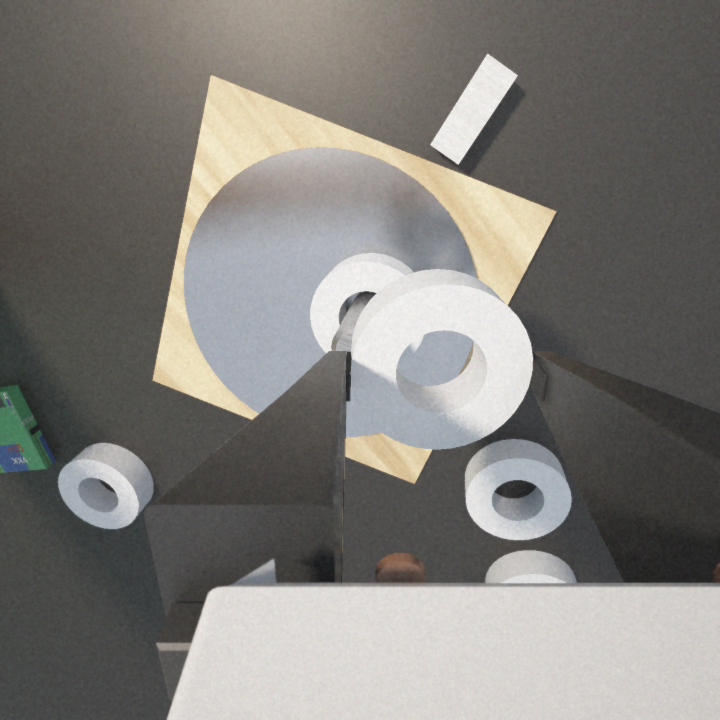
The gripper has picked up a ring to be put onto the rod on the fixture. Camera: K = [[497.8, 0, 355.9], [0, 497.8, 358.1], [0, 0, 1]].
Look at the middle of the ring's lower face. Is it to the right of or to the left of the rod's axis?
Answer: right
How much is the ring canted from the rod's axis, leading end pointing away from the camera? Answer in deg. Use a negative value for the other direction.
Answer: +2
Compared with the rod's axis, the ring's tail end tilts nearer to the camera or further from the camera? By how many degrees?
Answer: 2° nearer
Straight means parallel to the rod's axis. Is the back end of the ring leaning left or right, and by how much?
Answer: Right, 9°
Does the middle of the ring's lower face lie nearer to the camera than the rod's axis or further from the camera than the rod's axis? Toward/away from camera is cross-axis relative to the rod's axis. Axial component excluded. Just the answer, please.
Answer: nearer
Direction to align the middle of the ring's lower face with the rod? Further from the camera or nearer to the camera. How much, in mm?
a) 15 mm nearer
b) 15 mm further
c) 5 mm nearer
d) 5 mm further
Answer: b
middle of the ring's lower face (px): (432, 349)
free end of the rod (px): (354, 350)
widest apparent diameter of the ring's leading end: 164 px
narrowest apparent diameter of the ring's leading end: 148 px
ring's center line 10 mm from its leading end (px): (437, 363)
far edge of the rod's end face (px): (350, 367)
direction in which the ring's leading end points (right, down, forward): [0.00, -0.40, 0.92]
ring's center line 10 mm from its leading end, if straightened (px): (431, 363)
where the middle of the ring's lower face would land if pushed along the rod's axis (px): (433, 325)
